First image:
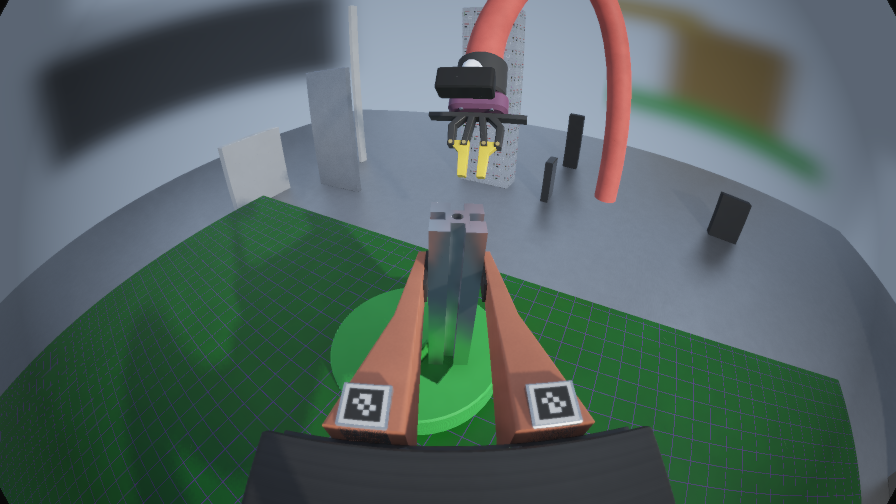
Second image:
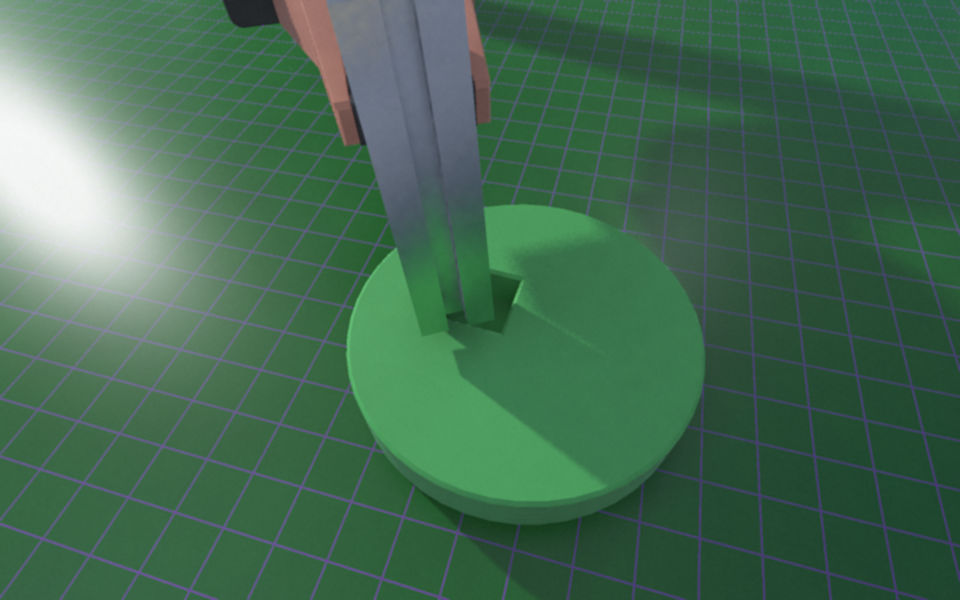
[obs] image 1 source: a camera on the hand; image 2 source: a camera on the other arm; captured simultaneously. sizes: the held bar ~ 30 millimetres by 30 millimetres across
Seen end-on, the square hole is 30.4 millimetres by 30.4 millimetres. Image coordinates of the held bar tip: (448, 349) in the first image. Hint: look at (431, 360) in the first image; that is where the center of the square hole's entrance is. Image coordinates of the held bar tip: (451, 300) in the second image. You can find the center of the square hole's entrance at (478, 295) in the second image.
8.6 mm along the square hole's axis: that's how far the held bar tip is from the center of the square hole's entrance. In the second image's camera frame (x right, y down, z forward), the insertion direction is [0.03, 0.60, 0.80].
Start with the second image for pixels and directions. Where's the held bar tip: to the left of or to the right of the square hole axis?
left
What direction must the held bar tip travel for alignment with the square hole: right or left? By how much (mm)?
12 mm right
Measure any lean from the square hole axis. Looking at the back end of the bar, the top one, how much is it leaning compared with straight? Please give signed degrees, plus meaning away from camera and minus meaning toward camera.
+3°
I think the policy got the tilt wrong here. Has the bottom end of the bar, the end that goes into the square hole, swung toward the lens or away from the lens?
toward
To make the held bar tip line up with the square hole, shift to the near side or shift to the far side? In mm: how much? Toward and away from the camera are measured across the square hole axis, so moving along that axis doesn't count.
8 mm to the far side
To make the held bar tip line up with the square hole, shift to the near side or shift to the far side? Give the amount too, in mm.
8 mm to the far side
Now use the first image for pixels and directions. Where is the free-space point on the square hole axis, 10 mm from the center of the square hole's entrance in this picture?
(431, 353)
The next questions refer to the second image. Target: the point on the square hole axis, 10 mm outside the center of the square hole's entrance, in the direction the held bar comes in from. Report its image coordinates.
(478, 281)
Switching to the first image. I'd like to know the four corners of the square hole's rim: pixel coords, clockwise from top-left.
(427, 341), (457, 356), (437, 382), (405, 364)
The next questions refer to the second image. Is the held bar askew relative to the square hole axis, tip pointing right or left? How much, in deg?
3° right
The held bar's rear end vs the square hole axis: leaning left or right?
left
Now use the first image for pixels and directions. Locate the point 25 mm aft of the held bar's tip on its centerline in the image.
(449, 330)
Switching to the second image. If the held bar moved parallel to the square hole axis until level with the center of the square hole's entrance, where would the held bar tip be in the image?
(452, 312)
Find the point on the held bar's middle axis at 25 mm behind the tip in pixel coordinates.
(443, 259)
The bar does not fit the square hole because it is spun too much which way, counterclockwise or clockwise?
counterclockwise
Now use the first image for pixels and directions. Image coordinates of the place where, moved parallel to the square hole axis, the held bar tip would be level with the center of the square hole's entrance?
(448, 355)
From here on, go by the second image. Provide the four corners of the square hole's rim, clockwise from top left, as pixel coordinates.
(458, 263), (521, 278), (501, 332), (434, 313)
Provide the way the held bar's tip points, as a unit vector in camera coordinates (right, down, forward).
[0.08, 0.63, 0.77]
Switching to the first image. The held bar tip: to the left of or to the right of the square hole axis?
right
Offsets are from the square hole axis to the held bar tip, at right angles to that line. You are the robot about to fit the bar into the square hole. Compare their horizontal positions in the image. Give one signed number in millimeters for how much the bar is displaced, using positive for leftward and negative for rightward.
-13 mm
